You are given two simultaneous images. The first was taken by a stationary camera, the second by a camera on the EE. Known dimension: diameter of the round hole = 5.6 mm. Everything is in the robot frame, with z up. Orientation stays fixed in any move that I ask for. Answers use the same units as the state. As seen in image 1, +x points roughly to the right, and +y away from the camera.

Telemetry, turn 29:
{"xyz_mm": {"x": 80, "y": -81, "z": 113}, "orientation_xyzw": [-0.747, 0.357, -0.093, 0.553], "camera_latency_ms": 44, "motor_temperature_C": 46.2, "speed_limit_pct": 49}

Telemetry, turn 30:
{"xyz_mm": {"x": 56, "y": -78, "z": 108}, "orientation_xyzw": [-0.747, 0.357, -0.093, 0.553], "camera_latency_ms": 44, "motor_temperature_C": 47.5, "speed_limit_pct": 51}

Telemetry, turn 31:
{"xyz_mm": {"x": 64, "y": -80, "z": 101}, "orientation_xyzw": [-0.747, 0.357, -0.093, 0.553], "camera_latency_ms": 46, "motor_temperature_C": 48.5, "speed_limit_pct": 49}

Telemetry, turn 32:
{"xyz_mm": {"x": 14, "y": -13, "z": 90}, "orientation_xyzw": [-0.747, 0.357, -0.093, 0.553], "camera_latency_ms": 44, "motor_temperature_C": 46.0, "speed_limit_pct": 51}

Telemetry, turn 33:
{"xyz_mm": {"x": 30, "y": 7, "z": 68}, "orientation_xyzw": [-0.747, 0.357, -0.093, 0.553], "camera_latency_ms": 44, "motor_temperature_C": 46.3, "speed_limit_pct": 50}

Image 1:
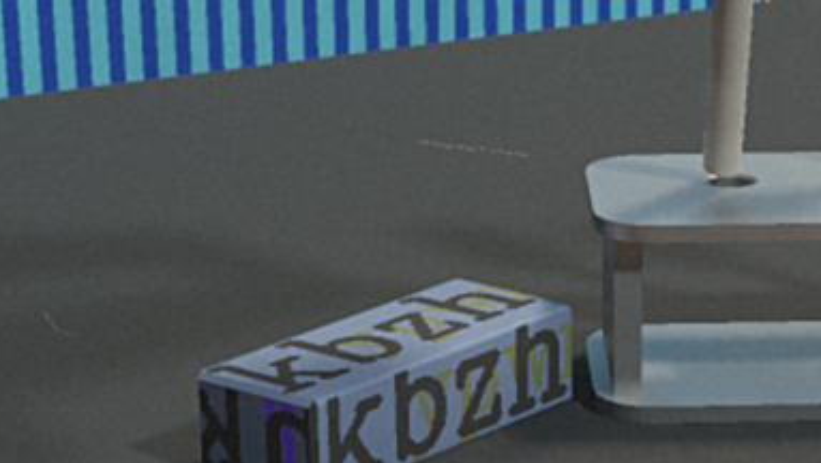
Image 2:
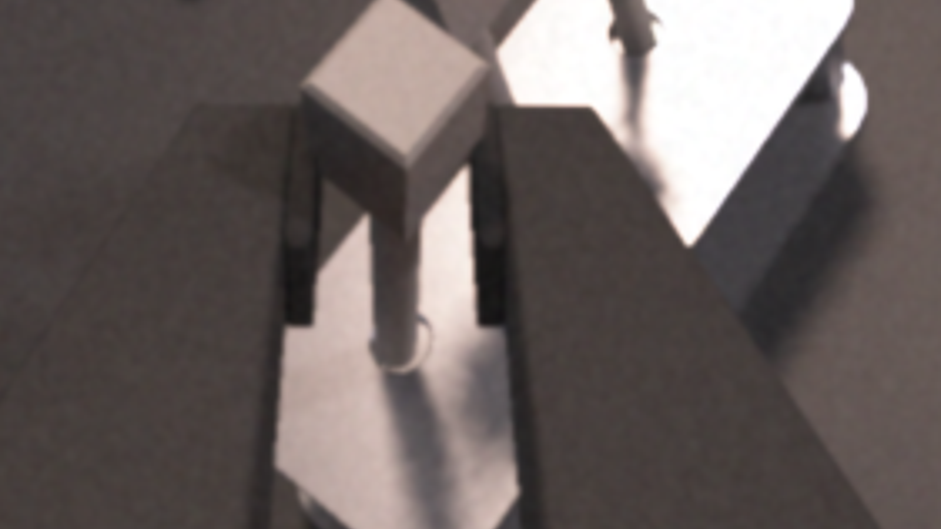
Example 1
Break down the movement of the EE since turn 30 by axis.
{"x": -26, "y": 85, "z": -40}
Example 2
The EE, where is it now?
{"x": 30, "y": 7, "z": 68}
